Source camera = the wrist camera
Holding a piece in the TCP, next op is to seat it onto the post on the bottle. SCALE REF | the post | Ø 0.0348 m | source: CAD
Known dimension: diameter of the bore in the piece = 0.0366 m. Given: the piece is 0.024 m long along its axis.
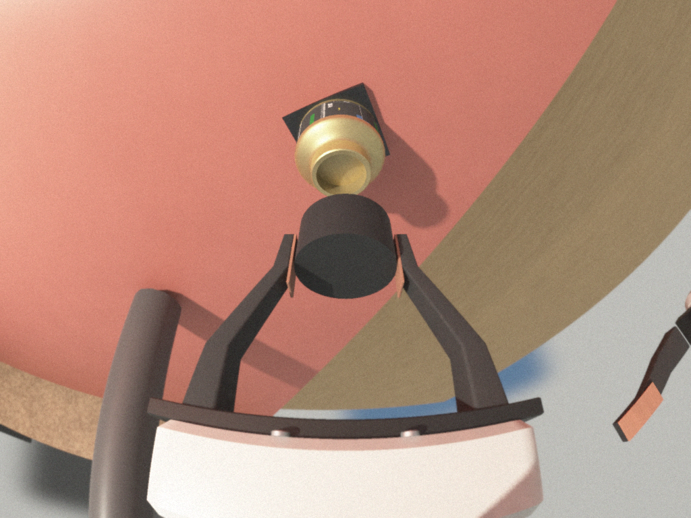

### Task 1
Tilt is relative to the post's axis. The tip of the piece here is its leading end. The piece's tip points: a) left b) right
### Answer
b

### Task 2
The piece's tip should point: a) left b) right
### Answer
a

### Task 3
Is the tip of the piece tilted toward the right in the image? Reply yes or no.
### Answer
yes
